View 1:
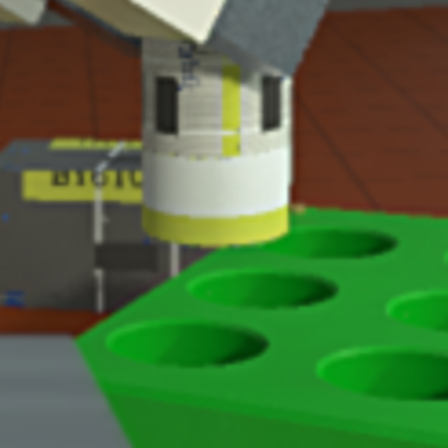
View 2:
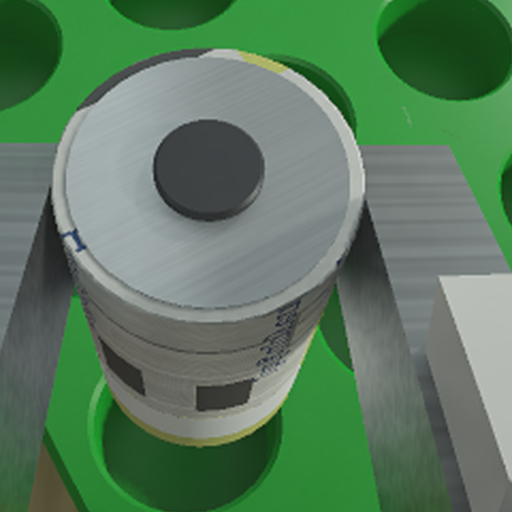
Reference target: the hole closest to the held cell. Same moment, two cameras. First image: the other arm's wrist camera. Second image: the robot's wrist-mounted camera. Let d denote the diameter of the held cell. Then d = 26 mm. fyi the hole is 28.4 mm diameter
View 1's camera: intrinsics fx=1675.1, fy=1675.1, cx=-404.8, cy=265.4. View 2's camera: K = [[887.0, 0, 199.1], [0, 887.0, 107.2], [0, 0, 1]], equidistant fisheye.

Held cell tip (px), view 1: (214,229)
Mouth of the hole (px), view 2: (185,423)
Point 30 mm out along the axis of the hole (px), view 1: (186,192)

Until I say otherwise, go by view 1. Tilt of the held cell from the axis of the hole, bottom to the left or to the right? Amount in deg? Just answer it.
0°
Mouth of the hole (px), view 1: (185,341)
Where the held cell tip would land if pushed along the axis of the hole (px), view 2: (197,392)
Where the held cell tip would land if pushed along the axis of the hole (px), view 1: (213,339)
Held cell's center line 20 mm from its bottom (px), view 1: (215,126)
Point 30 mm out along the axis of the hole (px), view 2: (184,372)
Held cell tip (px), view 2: (199,351)
